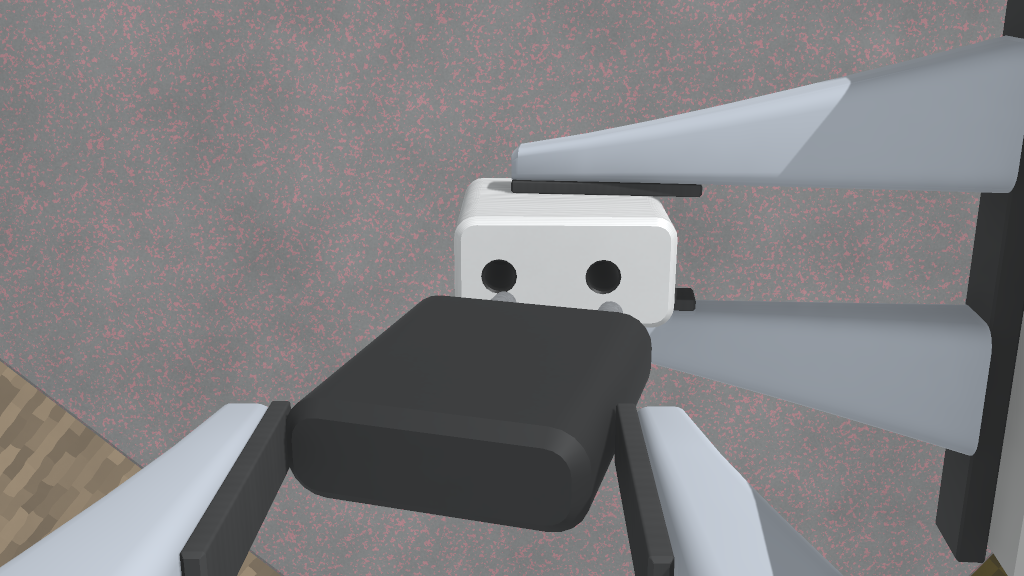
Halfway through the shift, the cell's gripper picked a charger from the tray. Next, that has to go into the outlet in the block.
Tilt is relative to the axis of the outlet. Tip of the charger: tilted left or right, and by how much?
Right by 16°
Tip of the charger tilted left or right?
Right
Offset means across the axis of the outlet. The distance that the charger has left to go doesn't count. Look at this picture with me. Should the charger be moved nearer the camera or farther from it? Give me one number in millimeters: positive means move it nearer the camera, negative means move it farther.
+2.8 mm
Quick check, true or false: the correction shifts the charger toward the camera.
True
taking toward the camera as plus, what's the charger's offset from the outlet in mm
-2.8 mm
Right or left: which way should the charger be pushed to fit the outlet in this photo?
It should be pushed to the left.
